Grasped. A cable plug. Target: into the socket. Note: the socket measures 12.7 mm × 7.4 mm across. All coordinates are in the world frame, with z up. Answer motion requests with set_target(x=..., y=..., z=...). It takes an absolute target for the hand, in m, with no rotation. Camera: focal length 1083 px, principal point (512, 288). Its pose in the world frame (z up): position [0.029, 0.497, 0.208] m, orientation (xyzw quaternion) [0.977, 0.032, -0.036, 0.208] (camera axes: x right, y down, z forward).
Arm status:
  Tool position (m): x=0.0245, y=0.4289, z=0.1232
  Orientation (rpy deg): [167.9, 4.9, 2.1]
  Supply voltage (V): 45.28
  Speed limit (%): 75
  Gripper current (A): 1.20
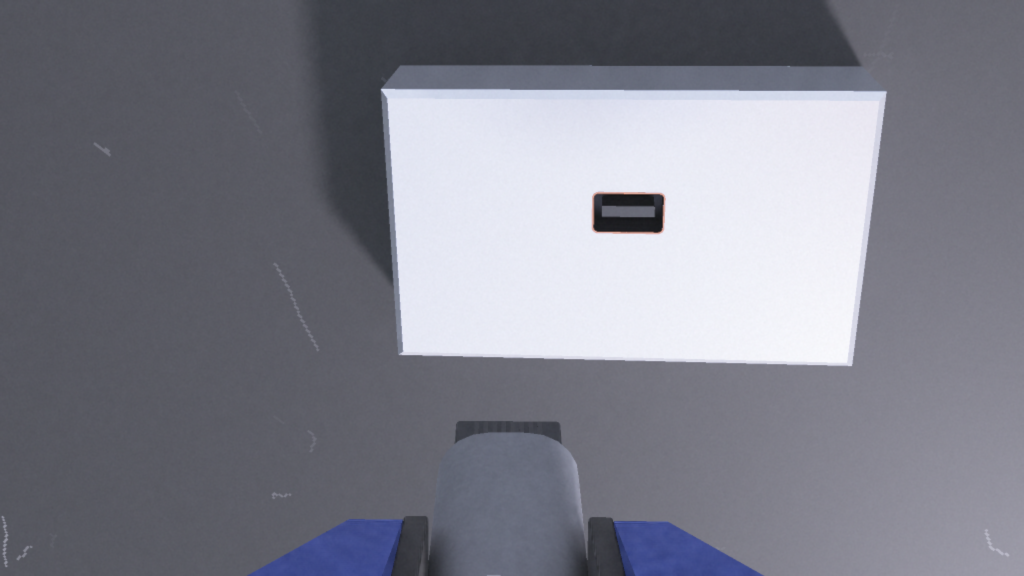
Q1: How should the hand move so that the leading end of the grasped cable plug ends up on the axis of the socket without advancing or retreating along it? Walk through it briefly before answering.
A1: Now at x=0.0245, y=0.4289, z=0.1232
Move by x=0.0150, y=0.0009, z=0.0000
x: 0.0245 + 0.0150 = 0.0395
y: 0.4289 + 0.0009 = 0.4298
z: 0.1232 + 0.0000 = 0.1232
=> set_target(x=0.0395, y=0.4298, z=0.1232)
